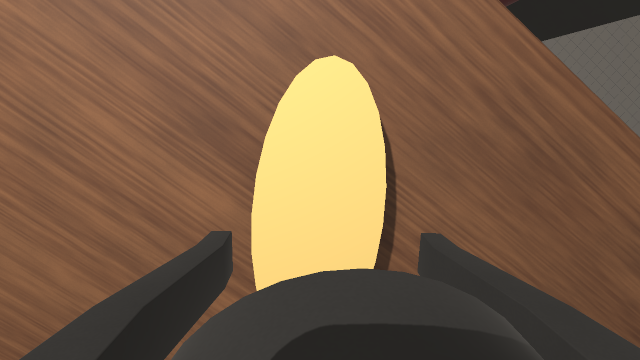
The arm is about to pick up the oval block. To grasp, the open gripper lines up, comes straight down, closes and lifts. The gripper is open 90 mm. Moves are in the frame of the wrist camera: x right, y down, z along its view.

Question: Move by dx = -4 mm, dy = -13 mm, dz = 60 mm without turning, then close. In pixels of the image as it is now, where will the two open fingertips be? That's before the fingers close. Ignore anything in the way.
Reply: [250, 212] and [386, 214]

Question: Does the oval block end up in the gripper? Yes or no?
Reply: Yes

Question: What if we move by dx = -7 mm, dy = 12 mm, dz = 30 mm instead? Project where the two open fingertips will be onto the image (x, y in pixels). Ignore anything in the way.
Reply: [233, 261] and [391, 262]

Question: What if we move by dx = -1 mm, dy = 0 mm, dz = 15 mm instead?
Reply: [237, 245] and [408, 246]

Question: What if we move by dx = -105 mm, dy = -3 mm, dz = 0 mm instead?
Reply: [12, 246] and [203, 247]

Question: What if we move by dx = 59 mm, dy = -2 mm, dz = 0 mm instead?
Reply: [356, 248] and [540, 249]
